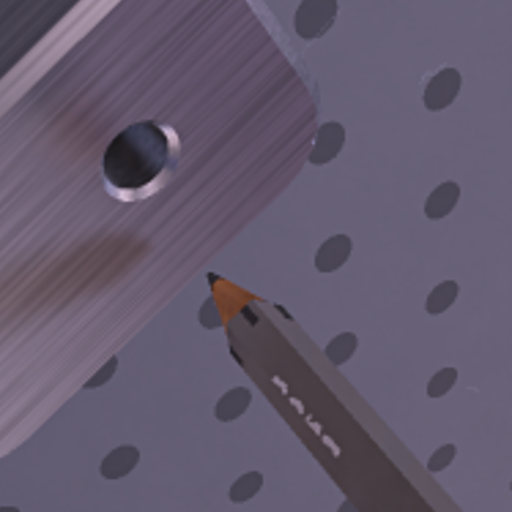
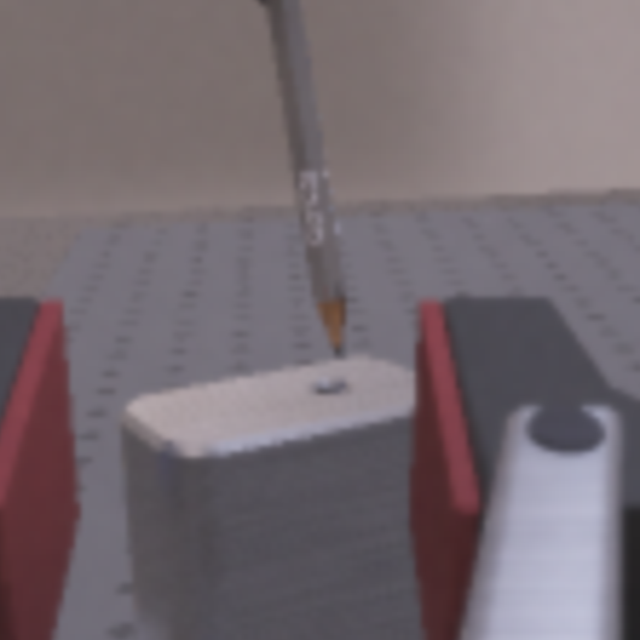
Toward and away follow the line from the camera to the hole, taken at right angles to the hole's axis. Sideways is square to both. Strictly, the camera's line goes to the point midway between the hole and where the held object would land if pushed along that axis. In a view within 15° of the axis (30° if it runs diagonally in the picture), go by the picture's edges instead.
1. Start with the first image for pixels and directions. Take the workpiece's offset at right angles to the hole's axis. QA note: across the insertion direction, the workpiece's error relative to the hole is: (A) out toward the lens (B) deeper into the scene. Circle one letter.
B
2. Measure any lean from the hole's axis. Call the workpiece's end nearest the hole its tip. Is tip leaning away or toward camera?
away
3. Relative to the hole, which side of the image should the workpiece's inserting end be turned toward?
Left
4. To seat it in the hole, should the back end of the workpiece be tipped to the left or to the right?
right
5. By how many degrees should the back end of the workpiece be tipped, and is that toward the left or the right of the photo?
2°, toward the right.
